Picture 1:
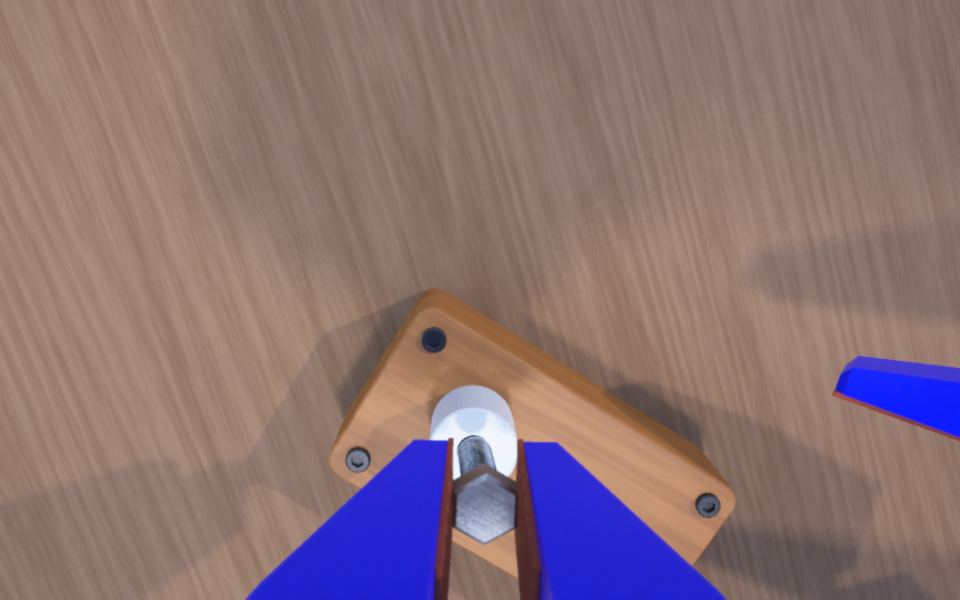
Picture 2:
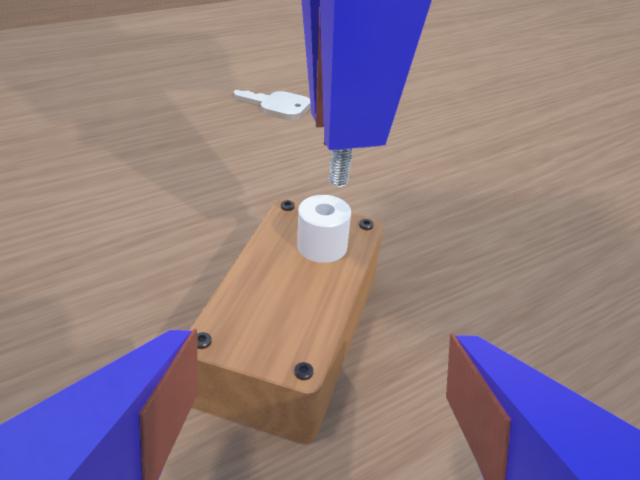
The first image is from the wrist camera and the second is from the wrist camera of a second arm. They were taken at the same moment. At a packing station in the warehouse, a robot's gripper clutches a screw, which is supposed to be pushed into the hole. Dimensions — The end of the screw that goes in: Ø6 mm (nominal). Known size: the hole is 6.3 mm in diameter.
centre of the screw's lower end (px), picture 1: [474, 452]
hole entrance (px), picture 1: [473, 451]
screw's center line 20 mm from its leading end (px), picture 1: [483, 498]
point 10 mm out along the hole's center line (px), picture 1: [474, 472]
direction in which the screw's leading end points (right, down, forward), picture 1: [-0.07, -0.16, 0.98]
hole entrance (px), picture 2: [324, 209]
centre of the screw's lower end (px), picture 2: [338, 181]
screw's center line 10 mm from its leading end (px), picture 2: [341, 153]
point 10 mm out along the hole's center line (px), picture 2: [326, 182]
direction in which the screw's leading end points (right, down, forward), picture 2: [-0.08, 0.74, 0.67]
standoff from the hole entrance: 10 mm
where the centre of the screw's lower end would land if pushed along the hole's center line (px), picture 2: [335, 208]
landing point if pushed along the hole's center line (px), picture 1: [473, 433]
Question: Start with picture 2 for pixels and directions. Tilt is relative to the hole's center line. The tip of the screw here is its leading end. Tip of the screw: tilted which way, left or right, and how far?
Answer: 2° to the left
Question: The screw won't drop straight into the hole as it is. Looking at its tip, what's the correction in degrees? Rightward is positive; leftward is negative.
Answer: +2°
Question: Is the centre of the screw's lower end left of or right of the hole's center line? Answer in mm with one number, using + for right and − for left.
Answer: 3
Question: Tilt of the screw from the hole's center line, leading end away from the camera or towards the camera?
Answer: away
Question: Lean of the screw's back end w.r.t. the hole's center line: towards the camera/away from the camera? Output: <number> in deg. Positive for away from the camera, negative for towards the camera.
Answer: -2
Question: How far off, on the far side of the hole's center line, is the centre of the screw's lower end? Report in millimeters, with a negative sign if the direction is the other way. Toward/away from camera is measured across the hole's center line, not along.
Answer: 1
